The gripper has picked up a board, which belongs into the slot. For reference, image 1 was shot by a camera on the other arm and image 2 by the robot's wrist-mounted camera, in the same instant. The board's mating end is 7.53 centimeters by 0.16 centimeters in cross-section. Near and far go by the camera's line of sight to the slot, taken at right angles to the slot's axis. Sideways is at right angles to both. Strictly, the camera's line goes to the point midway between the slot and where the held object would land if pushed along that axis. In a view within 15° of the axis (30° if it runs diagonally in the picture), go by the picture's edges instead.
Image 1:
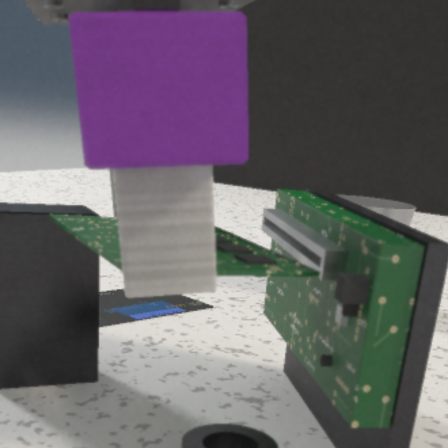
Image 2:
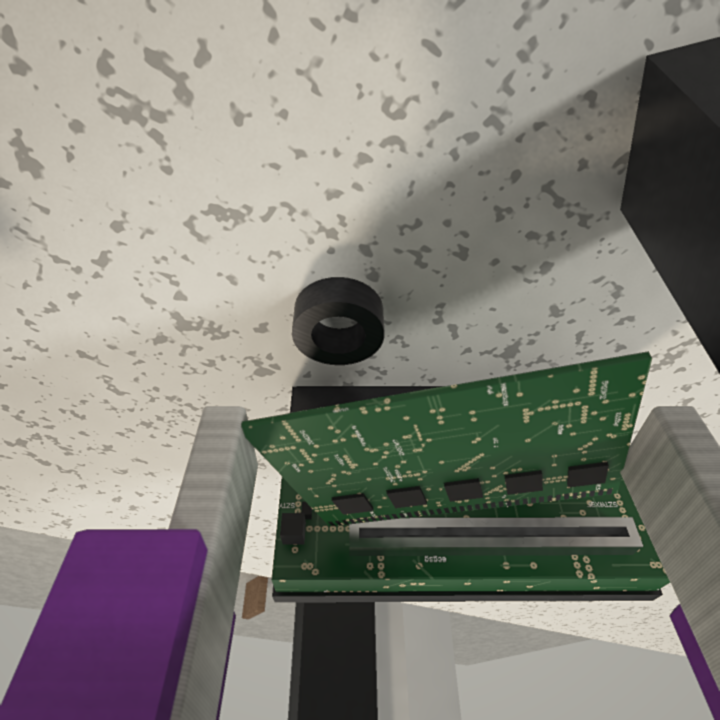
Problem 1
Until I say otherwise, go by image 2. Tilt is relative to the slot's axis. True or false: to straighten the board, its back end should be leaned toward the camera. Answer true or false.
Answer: false

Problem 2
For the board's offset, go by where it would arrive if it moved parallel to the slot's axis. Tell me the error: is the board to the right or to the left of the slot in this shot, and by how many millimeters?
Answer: To the left, 9.6 millimeters

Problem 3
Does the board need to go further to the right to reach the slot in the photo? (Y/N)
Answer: Y

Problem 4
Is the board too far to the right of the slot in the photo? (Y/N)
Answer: N

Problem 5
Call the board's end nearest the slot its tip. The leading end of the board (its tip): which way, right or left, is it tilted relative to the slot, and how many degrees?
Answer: Right, 13.4°

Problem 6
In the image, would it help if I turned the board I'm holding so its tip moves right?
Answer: No

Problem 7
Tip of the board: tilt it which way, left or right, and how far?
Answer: 13.4° to the left
